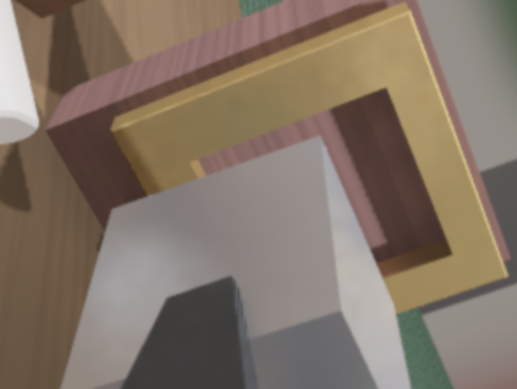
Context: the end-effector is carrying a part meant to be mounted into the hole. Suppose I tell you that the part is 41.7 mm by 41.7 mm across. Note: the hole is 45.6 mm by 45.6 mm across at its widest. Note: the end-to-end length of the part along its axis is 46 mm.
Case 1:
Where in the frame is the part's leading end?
(257, 258)

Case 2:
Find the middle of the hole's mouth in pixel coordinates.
(324, 209)

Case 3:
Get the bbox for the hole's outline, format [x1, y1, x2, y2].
[189, 86, 453, 317]

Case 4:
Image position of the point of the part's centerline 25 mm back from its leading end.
(256, 350)

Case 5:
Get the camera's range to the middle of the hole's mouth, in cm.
19.0 cm

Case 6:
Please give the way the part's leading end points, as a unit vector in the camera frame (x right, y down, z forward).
[0.00, -0.46, 0.89]

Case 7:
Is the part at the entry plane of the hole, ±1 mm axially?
no

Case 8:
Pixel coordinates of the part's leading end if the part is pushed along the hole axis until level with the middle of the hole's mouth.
(257, 191)

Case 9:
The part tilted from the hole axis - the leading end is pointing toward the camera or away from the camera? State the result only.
toward

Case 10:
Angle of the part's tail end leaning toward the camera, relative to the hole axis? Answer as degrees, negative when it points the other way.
-3.1

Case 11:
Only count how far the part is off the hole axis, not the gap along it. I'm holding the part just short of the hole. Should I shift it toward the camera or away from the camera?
I should shift it away from the camera.

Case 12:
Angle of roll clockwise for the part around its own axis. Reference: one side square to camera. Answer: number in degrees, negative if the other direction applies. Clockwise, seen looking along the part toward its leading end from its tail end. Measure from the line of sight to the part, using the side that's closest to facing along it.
-23.1
